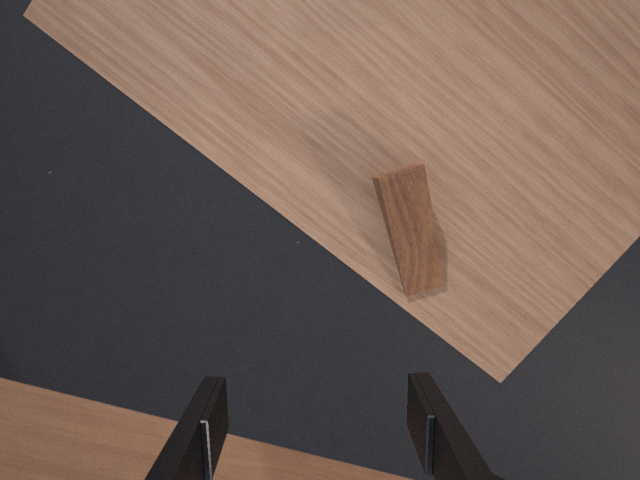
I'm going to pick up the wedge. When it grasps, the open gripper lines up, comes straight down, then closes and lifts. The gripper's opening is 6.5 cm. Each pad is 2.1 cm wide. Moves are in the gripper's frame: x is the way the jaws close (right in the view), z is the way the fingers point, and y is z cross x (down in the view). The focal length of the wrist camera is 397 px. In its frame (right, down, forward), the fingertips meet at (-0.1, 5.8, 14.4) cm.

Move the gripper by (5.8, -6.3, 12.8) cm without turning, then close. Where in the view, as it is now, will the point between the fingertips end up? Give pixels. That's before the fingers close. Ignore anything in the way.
(404, 194)

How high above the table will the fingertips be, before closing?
0.8 cm

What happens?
It's held firmly, and lifts cleanly.
